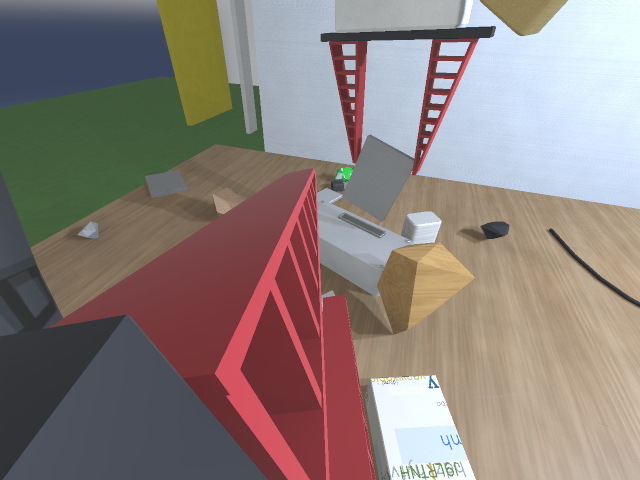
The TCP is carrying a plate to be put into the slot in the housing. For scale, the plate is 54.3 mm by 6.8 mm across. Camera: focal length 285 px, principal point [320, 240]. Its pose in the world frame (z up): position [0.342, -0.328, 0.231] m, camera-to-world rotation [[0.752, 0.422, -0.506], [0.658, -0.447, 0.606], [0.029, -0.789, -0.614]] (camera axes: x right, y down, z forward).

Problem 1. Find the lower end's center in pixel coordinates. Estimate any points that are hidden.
[362, 208]
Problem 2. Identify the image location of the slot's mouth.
[361, 223]
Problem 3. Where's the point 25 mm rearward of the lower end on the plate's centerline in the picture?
[371, 189]
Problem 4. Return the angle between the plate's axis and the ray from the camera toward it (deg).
60°
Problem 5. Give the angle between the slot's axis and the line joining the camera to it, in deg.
56°
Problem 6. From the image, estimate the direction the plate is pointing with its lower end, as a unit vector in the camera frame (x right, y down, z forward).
[-0.29, 0.71, 0.64]
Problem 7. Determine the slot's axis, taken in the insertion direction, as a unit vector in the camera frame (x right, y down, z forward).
[-0.03, 0.79, 0.61]
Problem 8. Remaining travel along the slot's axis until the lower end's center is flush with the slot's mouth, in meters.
0.0222 m
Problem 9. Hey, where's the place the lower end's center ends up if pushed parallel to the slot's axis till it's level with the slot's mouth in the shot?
[360, 224]
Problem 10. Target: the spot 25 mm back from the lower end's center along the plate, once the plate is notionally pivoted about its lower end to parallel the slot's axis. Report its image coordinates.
[365, 188]
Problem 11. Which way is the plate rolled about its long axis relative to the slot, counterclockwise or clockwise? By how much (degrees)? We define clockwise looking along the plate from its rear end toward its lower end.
counterclockwise, 8°
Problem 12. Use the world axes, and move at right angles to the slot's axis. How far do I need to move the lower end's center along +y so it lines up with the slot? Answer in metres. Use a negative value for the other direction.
+0.0016
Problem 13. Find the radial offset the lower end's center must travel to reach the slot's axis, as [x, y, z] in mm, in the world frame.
[0.4, 1.6, 0.0]
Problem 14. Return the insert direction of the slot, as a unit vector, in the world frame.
[0.00, 0.00, -1.00]
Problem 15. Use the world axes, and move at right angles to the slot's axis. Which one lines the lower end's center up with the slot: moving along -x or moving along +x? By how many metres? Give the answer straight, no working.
+x, 0.0004 m
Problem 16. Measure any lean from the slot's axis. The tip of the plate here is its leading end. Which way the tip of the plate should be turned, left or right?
It should be turned to the right.
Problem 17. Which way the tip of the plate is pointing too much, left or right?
It points too much to the left.
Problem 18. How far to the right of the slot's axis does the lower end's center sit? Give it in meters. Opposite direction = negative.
-0.0011
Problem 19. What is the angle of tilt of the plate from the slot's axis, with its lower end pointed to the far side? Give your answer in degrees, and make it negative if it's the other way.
+1
